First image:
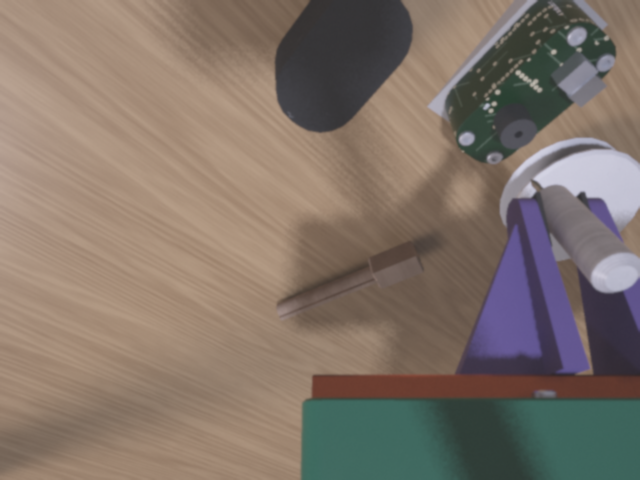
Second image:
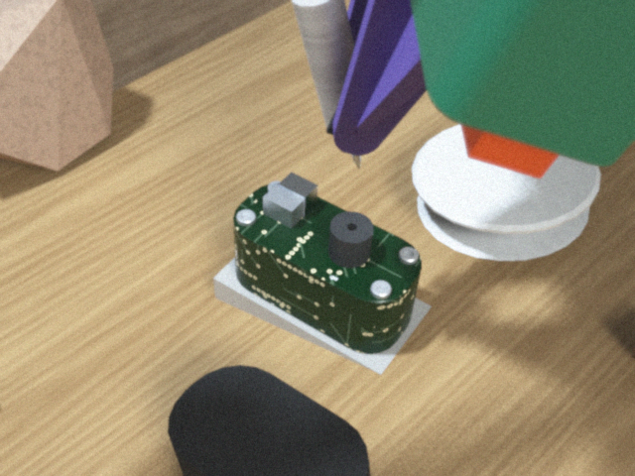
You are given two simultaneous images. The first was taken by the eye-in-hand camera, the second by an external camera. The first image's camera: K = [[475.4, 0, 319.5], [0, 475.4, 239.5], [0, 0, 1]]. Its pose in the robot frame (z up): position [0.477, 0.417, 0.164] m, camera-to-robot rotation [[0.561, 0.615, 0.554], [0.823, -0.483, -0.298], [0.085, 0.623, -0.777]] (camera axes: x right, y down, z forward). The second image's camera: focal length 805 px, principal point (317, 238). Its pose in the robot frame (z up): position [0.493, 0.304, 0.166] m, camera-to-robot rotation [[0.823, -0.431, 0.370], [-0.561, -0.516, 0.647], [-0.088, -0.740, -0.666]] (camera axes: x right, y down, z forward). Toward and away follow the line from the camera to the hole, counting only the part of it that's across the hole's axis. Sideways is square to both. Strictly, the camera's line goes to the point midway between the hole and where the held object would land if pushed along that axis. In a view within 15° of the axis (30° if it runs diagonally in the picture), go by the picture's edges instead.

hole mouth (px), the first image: (518, 134)
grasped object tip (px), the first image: (530, 179)
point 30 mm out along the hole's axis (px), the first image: (547, 192)
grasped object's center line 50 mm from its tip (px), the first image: (618, 275)
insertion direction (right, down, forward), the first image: [0.01, -0.72, 0.69]
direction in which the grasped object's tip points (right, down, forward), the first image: [0.00, -0.52, 0.85]
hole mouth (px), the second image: (351, 226)
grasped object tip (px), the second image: (359, 168)
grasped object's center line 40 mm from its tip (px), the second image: (325, 30)
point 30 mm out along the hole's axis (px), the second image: (361, 142)
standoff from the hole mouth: 24.2 mm
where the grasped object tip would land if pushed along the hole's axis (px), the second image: (351, 235)
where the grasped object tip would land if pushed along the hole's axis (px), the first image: (509, 134)
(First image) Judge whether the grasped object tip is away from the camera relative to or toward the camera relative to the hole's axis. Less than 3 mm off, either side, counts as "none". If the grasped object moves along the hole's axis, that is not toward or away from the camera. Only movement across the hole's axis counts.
none
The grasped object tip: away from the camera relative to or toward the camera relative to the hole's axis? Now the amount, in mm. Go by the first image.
toward, 1.9 mm
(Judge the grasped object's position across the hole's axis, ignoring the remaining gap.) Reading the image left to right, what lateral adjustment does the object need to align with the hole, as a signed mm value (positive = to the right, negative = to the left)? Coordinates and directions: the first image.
+2.5 mm
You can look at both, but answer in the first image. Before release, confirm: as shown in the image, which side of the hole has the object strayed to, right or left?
Left
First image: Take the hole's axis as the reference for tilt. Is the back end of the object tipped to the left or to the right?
right
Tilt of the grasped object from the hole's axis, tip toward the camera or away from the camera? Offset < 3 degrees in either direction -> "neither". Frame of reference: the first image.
away
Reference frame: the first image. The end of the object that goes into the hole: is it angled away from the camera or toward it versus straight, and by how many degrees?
Away from the camera, 12°
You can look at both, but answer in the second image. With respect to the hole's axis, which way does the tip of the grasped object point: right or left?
right
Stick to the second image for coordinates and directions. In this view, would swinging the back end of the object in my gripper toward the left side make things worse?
Yes
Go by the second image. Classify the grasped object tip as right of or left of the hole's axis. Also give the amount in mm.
right, 0.3 mm
